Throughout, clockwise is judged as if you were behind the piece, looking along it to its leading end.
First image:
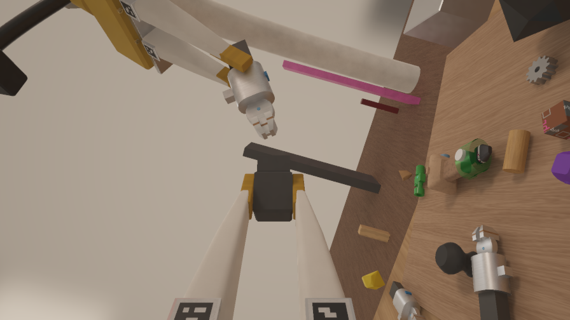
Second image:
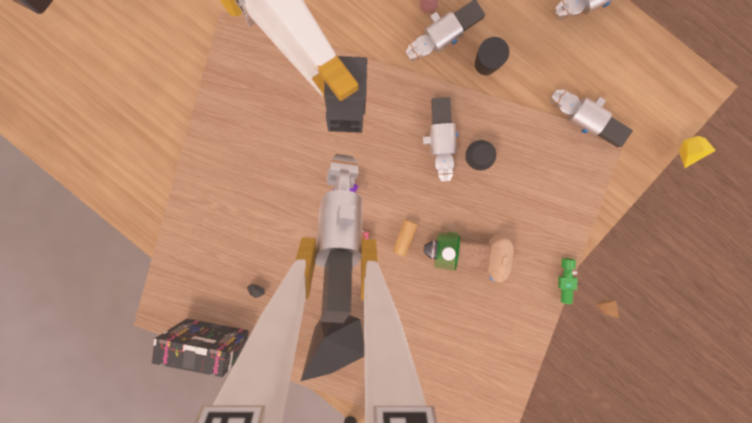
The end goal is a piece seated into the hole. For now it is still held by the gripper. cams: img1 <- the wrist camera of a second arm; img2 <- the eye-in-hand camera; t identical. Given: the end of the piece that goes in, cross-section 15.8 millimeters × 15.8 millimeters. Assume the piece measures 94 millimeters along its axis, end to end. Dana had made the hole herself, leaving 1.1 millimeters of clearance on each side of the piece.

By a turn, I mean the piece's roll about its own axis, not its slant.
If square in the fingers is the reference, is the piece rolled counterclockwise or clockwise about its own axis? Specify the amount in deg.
Clockwise, 11 deg

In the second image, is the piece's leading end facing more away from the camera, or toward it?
Away

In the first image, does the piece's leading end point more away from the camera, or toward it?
Toward
